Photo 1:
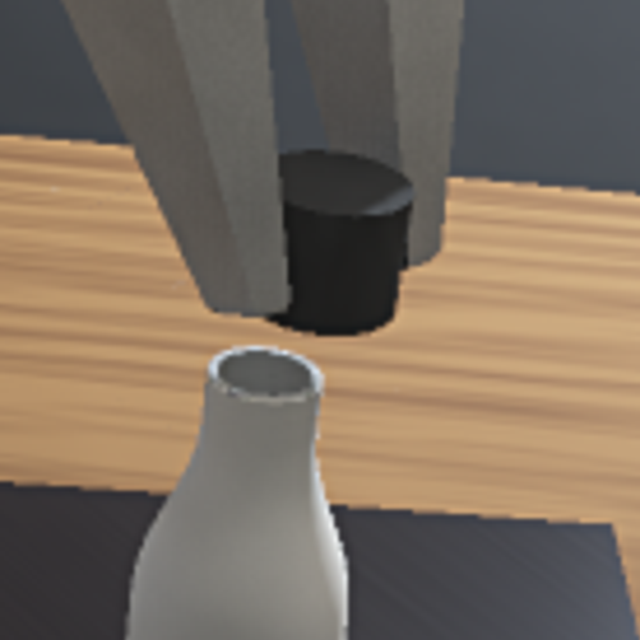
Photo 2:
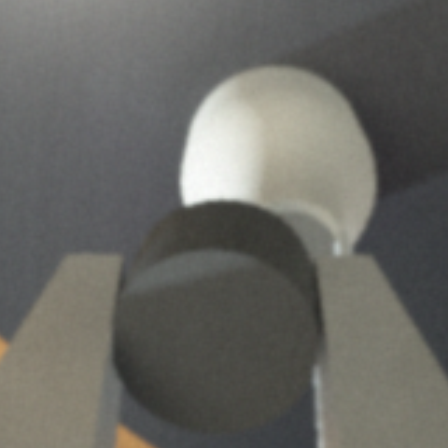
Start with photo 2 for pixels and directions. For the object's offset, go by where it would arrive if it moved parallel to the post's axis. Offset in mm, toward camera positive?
0.9 mm
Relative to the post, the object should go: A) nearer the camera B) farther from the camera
B
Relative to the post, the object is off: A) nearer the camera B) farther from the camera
A
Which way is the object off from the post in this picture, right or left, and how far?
Left, 8.3 mm
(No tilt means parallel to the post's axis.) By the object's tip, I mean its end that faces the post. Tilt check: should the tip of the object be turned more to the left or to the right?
left
